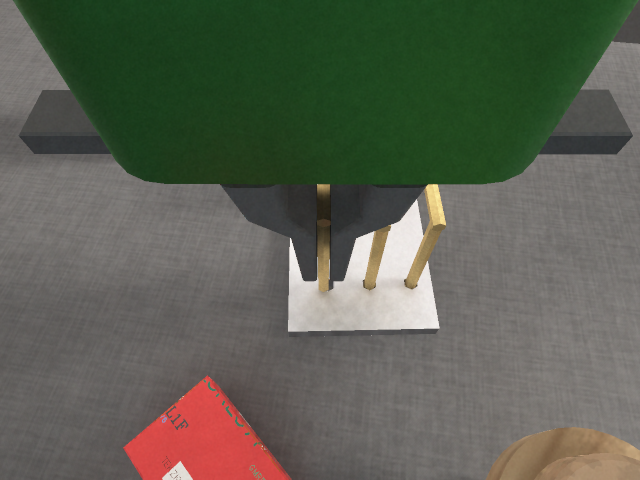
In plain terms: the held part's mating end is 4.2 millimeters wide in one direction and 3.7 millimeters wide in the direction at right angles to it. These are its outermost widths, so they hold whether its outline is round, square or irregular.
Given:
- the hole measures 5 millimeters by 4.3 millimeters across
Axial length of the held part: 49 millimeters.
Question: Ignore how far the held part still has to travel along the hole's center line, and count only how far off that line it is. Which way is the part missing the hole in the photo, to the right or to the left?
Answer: It's missing it to the left.
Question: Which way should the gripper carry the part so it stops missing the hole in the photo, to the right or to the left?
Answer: It should carry it to the right.
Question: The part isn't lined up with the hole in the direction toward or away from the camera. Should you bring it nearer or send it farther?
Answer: Farther
